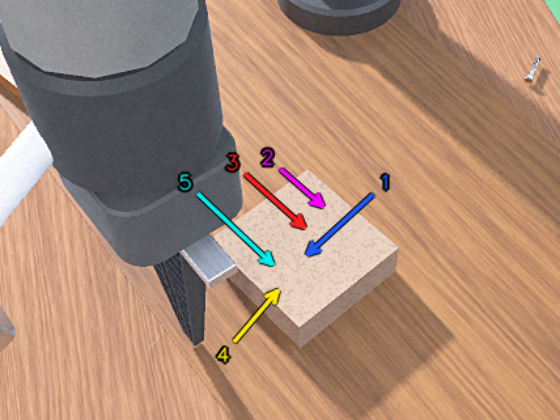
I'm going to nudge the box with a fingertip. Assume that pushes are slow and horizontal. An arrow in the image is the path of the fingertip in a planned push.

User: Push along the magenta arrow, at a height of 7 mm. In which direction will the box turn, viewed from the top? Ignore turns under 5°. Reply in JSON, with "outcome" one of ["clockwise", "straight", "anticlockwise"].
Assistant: {"outcome": "clockwise"}
